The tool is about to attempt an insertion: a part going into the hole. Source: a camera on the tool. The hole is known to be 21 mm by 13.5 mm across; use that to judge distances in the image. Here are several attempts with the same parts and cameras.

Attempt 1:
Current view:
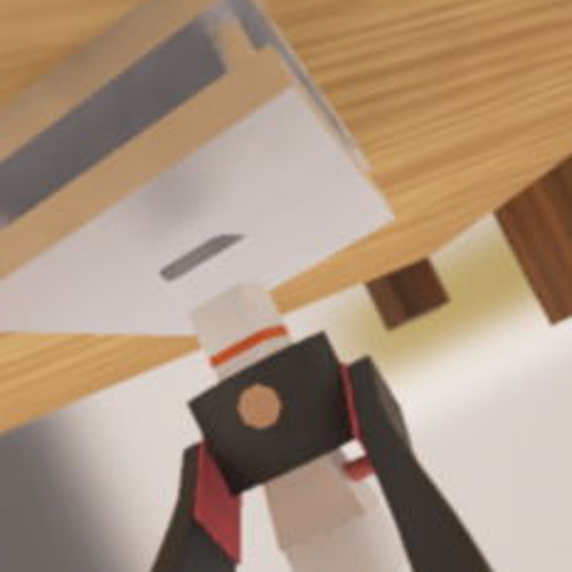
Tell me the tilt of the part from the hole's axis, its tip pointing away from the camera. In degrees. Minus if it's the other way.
0.0

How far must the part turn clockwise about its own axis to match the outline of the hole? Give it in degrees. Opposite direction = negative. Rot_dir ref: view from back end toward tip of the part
0.0

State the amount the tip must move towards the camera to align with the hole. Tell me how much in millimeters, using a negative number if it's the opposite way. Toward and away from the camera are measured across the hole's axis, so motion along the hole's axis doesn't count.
-0.4

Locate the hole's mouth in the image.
(197, 256)

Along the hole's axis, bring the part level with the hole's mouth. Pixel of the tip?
(198, 255)

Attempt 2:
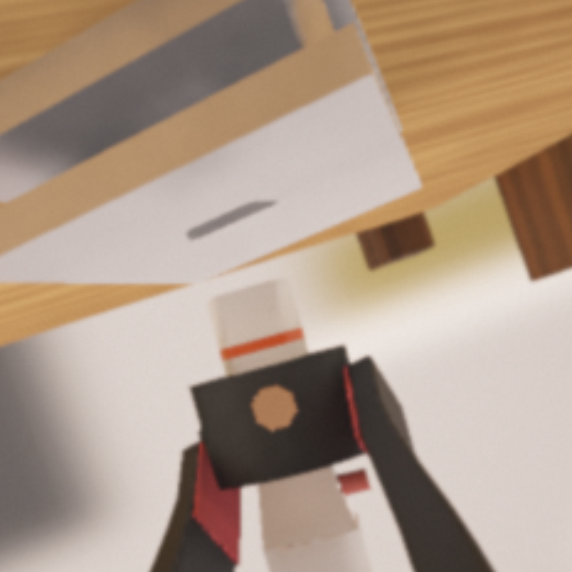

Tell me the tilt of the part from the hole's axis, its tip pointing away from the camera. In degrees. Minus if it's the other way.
-1.4

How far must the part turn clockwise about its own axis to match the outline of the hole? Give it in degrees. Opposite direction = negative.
-11.0

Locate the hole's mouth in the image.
(227, 219)

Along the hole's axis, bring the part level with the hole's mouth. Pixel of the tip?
(221, 222)

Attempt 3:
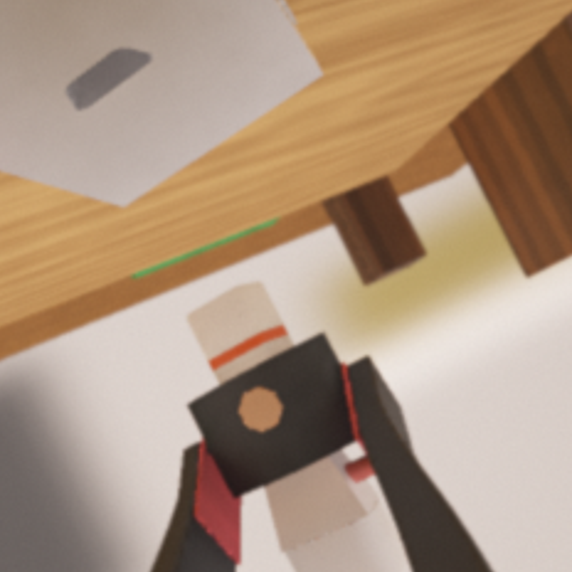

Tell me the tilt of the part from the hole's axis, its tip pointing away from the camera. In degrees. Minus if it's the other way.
0.0

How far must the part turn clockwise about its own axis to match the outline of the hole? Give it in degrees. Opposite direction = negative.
0.0

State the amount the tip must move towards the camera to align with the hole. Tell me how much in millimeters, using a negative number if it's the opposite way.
0.0

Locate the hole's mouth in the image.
(105, 77)

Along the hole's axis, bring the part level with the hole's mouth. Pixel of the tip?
(105, 77)
